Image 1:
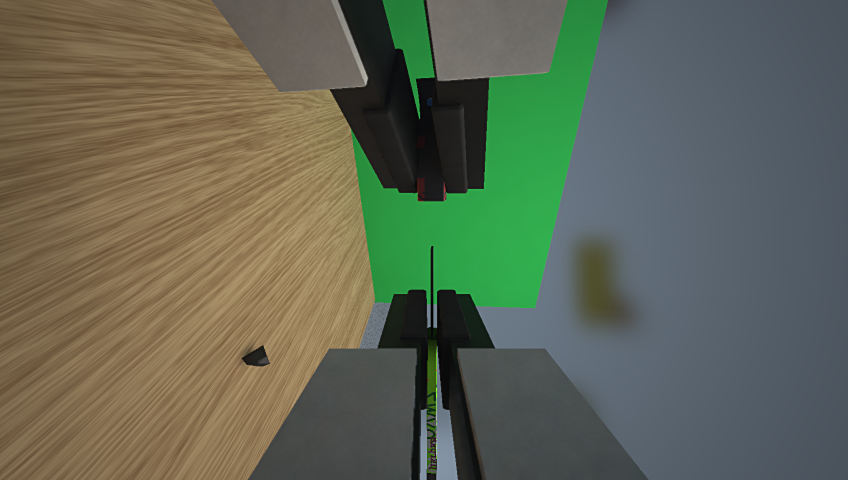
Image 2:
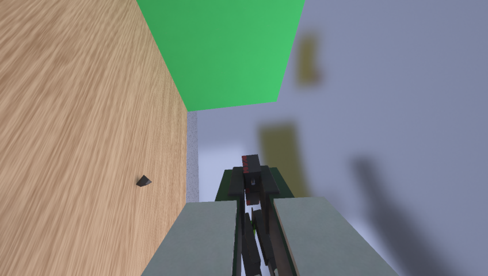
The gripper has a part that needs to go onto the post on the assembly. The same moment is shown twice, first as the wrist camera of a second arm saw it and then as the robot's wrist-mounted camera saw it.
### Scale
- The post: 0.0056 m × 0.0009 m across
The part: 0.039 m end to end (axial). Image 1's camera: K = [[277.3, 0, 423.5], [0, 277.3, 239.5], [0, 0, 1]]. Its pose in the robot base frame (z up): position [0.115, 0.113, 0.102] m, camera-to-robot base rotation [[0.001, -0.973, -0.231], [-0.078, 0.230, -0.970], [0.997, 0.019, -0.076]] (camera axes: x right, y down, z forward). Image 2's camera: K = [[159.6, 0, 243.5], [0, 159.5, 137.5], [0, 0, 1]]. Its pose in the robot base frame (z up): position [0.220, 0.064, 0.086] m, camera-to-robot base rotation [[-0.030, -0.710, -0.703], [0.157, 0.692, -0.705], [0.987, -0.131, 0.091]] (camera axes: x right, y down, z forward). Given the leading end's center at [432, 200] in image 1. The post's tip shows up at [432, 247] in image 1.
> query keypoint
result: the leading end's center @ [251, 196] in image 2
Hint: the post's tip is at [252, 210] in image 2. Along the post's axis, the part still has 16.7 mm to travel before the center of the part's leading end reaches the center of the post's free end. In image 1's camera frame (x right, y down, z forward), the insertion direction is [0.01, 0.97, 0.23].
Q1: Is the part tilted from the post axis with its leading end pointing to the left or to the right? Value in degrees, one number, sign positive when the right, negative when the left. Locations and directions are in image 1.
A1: 0
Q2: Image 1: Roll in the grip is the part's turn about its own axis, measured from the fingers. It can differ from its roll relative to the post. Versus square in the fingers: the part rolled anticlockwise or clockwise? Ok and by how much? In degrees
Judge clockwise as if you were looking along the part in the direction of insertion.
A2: Anticlockwise, 4°
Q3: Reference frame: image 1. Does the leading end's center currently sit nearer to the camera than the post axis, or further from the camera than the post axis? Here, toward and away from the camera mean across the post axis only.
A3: Further
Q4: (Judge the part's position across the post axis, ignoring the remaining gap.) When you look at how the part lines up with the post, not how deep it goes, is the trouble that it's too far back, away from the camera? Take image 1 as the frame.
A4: Yes
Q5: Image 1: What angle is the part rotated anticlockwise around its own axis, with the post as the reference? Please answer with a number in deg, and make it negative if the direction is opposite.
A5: -3
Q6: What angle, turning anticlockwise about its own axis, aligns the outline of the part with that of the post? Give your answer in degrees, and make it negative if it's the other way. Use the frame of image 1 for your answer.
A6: 3
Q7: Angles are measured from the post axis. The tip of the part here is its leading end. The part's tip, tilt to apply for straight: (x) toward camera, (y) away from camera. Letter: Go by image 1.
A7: y
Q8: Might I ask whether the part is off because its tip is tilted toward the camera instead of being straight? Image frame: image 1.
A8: Yes
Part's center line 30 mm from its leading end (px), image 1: [433, 113]
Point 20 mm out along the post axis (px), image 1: [432, 192]
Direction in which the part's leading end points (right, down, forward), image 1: [0.00, 0.98, 0.19]
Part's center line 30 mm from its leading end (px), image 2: [251, 172]
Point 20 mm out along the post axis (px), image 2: [252, 199]
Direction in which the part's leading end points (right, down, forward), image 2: [0.04, 0.74, 0.67]
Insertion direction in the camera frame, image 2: [0.04, 0.71, 0.70]
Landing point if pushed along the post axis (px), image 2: [251, 205]
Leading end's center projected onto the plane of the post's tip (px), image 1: [432, 244]
